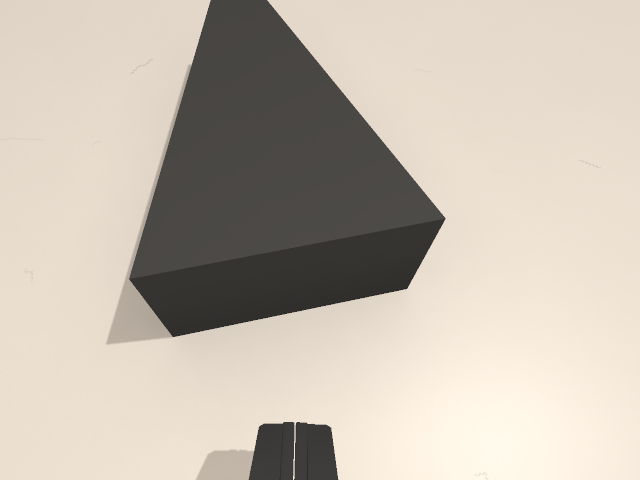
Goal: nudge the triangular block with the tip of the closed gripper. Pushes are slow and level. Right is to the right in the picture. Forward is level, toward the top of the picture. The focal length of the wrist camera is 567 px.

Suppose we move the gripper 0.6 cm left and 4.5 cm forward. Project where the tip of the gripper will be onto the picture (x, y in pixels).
(272, 226)

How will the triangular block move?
It slides along with almost no turn.
